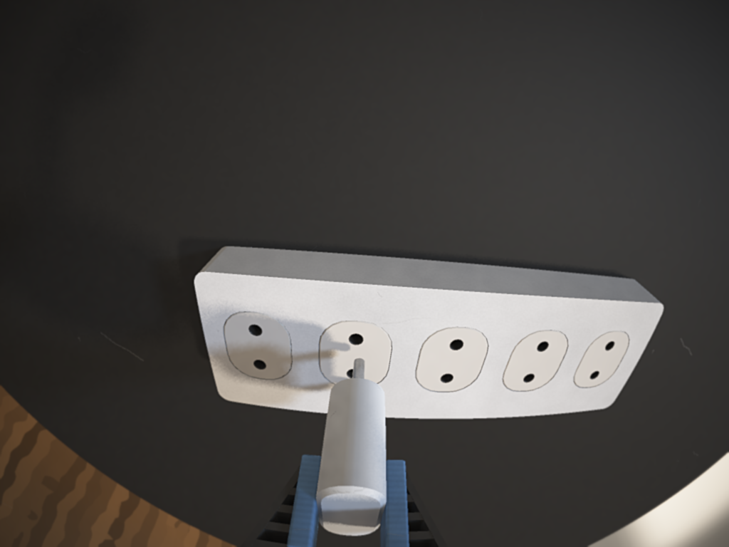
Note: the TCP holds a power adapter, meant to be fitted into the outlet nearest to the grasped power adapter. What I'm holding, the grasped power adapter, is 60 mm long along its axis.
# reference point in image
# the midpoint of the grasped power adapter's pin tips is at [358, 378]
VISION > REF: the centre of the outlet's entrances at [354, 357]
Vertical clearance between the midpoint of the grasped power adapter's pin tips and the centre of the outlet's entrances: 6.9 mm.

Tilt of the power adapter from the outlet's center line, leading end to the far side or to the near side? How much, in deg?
Near side, 1.3 deg
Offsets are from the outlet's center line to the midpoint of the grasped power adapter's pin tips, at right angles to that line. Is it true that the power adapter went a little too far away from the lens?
Yes
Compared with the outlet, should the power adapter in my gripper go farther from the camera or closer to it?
It should go closer to the camera.
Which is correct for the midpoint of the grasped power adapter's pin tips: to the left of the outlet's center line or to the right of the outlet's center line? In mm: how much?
Right, 2.0 mm
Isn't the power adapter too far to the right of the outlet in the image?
Yes
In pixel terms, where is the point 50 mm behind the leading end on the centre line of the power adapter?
[351, 488]
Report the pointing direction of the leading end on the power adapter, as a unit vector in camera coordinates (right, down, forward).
[0.04, -0.47, 0.88]
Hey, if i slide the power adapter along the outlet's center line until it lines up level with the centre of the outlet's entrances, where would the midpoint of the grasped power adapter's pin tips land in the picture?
[359, 367]
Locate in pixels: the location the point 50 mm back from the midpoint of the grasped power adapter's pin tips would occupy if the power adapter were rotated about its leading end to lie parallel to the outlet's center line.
[352, 486]
